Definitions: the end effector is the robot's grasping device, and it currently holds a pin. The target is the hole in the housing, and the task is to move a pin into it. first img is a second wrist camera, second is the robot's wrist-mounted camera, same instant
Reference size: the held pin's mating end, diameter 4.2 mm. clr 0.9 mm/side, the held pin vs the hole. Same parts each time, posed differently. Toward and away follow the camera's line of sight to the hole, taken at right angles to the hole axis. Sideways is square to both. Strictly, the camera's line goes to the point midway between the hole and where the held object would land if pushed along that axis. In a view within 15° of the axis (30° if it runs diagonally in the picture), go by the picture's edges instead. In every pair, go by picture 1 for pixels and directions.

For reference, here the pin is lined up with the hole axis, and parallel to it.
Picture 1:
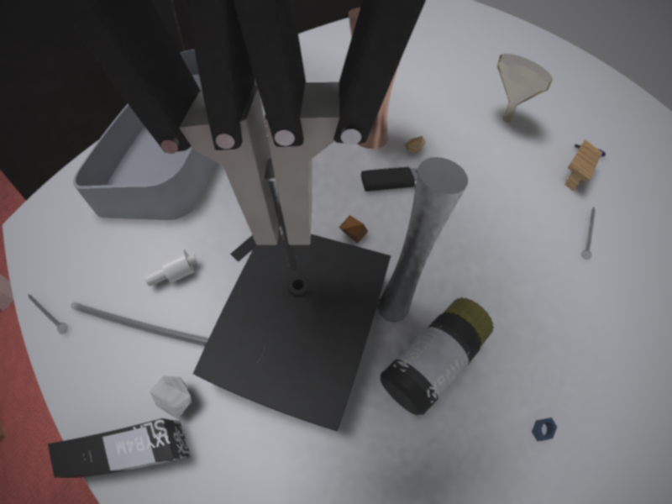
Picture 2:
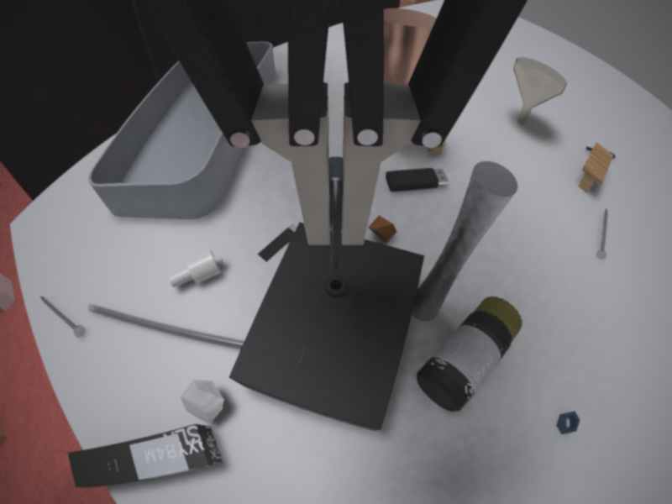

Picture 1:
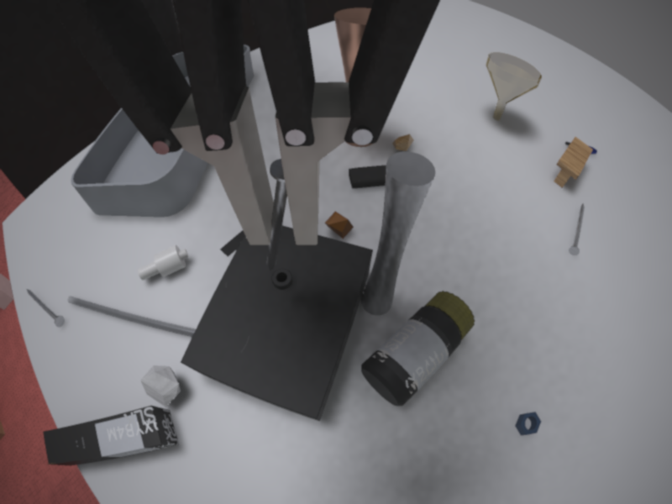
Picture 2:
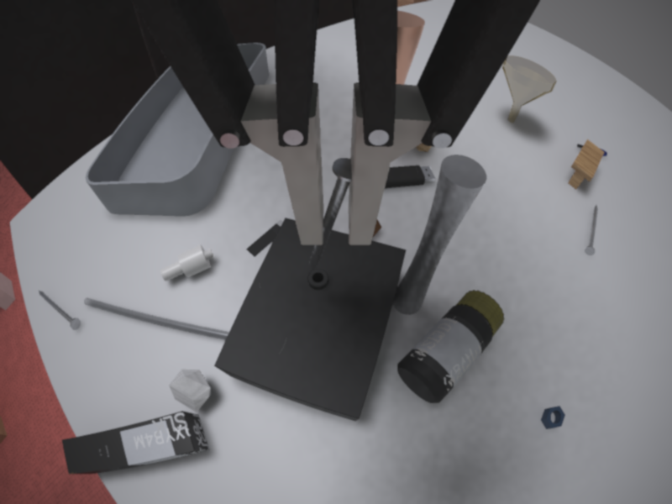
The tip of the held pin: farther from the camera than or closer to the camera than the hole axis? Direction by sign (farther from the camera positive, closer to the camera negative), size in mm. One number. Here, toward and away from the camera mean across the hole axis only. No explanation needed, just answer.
-4.7
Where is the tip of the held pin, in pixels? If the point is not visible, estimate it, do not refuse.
(270,270)
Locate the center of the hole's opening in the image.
(281,277)
